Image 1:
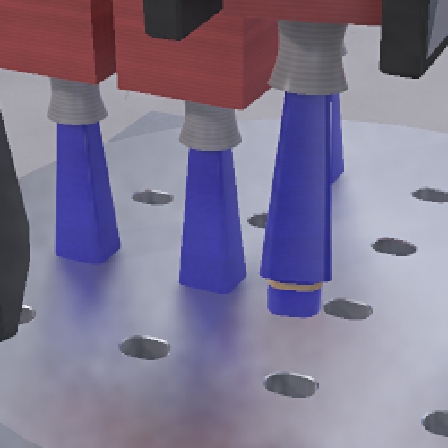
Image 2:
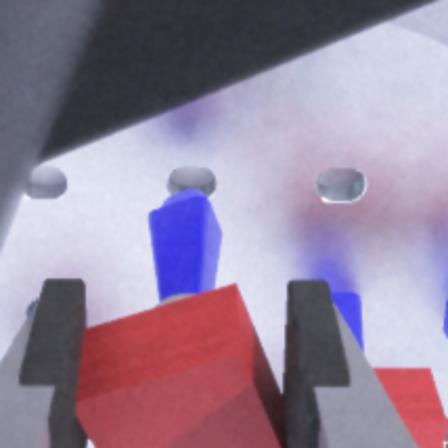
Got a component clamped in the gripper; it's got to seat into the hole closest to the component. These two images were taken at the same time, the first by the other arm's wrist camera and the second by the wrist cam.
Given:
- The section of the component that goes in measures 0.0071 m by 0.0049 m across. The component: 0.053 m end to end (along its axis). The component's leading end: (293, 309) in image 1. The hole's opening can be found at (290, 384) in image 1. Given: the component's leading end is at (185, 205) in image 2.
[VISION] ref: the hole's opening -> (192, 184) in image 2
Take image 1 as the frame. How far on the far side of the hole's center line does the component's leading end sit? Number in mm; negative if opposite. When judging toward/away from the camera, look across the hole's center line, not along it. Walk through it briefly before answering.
Image 1: tip at (293, 309), hole at (290, 384)
Image 2: tip at (185, 205), hole at (192, 184)
Let g be the gap along the axis, d the offset away from image 1's camera, and s the offset to the right in image 1
s ≈ 0.1 mm
In image 1 it looks 9.8 mm out along the axis: 0.82 g + 0.57 d = 9.8
In image 2 it looks 3.0 mm out along the axis: 0.38 g + 0.86 d + 0.34 s = 3.0
Solving: g = 13.8 mm, d = -2.6 mm
Answer: -2.6
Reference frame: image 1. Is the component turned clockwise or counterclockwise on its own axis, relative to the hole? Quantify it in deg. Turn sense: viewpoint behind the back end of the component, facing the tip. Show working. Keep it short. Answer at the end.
Across its tip, its midline runs from (266, 307) to (319, 311)
Matched to the hole, that would run from (268, 304) to (318, 315)
So it's rolled about 20° counterclockwise
Answer: 20° counterclockwise
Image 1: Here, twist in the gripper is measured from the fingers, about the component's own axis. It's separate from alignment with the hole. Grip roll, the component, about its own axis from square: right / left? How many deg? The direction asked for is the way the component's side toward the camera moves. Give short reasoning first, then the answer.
Across its tip, its midline runs from (266, 307) to (319, 311)
Square in the fingers, that would run from (268, 304) to (318, 315)
So it's rolled about 20° right
Answer: 20° right
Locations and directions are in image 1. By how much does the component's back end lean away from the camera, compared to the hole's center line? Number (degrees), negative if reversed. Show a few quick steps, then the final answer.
If it were straight, the component would be seen about 59° from end-on
It's seen about 65° from end-on
Its back end leans 65 - 59 = 6° away from the camera, so its tip points towards the camera
Answer: 6
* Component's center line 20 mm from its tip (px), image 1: (303, 162)
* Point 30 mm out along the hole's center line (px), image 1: (295, 186)
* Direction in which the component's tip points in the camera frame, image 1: [-0.06, 0.90, 0.43]
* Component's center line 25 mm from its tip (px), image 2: (185, 302)
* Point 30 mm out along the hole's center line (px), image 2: (192, 270)
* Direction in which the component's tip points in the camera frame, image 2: [-0.01, -0.61, 0.79]
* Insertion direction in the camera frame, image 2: [0.00, -0.52, 0.86]
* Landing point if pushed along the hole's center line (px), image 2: (185, 170)
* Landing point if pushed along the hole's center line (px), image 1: (291, 394)
